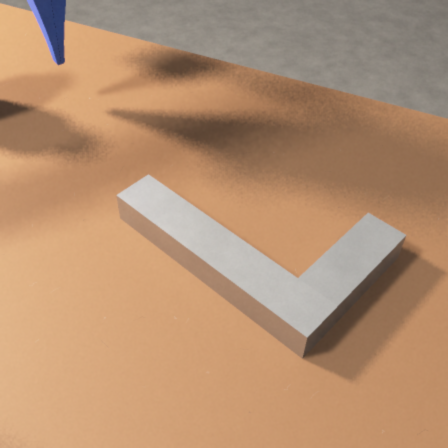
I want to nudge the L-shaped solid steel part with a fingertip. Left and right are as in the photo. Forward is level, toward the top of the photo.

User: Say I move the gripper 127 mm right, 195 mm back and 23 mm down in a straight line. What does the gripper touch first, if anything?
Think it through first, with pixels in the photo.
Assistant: Path of the gripper's tip: (59, 62) to (218, 280)
Height above the table: 38 mm to 15 mm
After 162 mm, a finger hits the L-shaped solid steel part at (157, 196).
Answer: The L-shaped solid steel part
